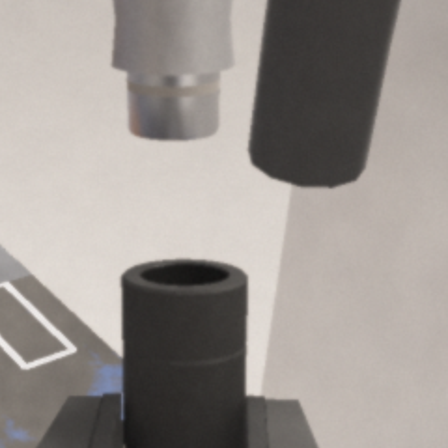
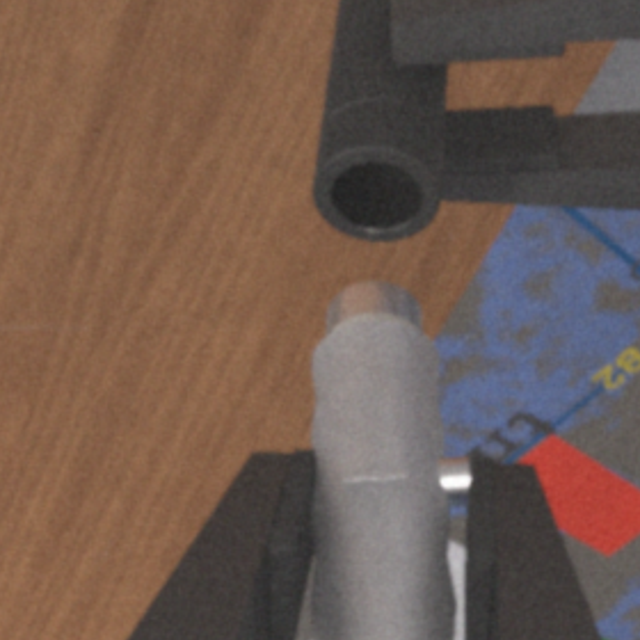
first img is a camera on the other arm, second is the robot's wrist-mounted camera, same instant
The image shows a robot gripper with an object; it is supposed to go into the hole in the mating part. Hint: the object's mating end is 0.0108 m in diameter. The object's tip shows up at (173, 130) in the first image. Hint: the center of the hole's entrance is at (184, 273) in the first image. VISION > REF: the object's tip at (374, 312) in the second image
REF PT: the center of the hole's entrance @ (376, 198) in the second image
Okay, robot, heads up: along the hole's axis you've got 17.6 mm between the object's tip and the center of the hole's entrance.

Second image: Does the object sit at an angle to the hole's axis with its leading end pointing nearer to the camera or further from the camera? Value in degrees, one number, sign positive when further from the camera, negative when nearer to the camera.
+1
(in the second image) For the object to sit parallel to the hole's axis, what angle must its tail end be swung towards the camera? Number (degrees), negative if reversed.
-1
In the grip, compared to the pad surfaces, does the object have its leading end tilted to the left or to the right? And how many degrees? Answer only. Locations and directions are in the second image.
left, 5 degrees
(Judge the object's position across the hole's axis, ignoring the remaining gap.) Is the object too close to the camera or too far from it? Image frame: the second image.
Too far
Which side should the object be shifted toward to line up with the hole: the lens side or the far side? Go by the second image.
the lens side
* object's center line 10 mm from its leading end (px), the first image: (173, 43)
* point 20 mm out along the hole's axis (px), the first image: (185, 109)
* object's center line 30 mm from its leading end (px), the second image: (381, 533)
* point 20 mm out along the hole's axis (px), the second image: (364, 320)
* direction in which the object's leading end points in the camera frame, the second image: [-0.04, -0.79, 0.62]
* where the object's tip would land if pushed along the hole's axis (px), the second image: (383, 206)
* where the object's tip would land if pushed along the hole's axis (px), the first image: (173, 275)
